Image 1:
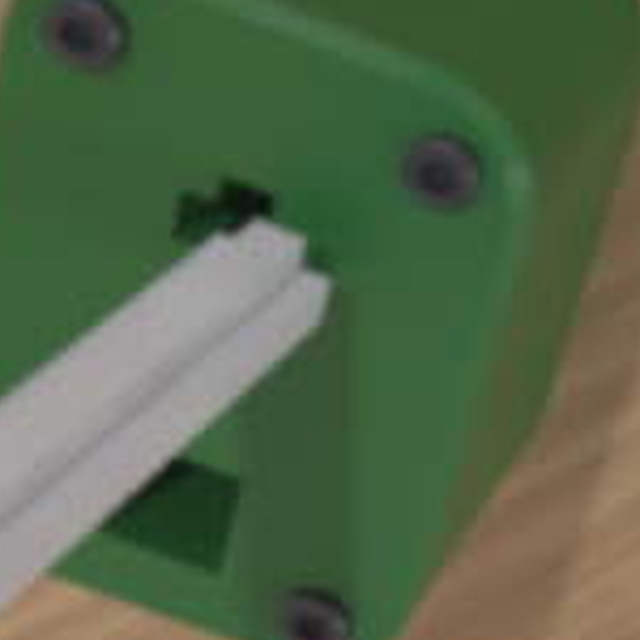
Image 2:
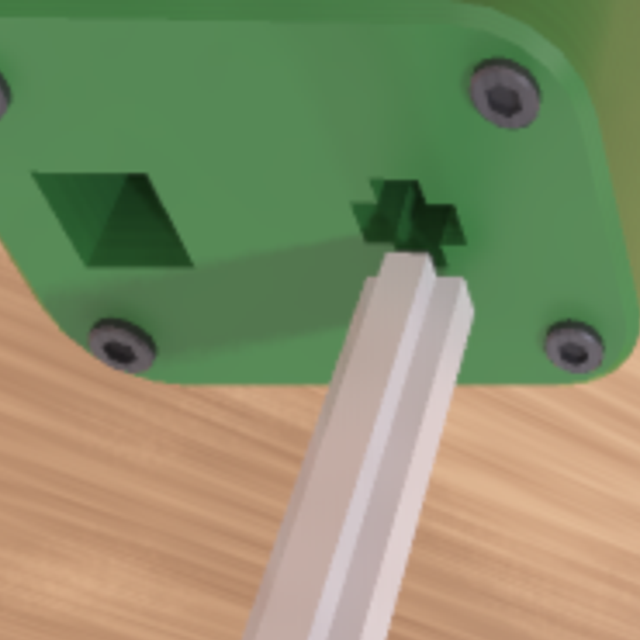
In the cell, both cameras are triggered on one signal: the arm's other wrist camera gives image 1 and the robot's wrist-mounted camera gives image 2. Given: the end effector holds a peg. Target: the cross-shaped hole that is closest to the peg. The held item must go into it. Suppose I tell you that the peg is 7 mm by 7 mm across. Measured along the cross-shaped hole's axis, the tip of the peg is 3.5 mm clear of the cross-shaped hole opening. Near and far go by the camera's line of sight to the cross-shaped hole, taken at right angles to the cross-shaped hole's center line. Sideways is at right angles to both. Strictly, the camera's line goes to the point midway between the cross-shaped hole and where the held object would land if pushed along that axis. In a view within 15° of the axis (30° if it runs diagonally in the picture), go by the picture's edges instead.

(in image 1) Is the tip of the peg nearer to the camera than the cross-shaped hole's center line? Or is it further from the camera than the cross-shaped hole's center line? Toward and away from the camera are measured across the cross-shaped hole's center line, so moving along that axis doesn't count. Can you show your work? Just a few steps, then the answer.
Image 1: tip at [269, 278], cross-shaped hole at [236, 236]
Image 2: tip at [421, 294], cross-shaped hole at [409, 224]
Let g be the gap along the axis, d the offset away from image 1's camera, and s the offset downward in image 1
s ≈ 3.1 mm
In image 1 it looks 0.5 mm out along the axis: 0.6 g + 0.8 d - 0.01 s = 0.5
In image 2 it looks 2.0 mm across the axis (right is positive): -1.0 d + 0.04 s = 2.0
Solving: g = 3.4 mm, d = -1.9 mm
Answer: nearer

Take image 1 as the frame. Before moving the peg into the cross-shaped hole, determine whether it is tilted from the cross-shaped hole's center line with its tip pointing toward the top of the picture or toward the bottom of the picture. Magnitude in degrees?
3° down

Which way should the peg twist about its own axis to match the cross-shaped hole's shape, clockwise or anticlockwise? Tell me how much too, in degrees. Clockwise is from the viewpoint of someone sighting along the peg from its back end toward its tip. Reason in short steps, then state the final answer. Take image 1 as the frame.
Across its tip, its midline runs from [213, 255] to [324, 301]
Matched to the cross-shaped hole, that would run from [213, 255] to [324, 301]
So it's rolled about 0°
Answer: 0°

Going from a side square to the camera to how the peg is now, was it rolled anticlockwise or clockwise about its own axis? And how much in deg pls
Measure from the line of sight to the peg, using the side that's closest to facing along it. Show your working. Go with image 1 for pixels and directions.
Across its tip, its midline runs from [213, 255] to [324, 301]
Square to the camera, that would run from [226, 234] to [311, 321]
So it's rolled about 29° anticlockwise
Answer: 29° anticlockwise

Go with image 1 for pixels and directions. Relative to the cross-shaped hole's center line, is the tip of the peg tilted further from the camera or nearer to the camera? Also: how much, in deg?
1° nearer
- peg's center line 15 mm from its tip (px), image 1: [129, 395]
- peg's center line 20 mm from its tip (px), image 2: [366, 474]
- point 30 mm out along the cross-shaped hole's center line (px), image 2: [328, 520]
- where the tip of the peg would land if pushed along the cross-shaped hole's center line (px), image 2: [429, 265]
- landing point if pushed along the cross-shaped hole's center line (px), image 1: [294, 253]

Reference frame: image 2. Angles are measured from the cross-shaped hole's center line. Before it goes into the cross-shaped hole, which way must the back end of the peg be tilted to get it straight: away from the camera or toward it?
The back end must be tilted 3° away from the camera.

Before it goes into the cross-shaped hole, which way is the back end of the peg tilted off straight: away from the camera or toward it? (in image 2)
The back end is tilted 3° toward the camera.
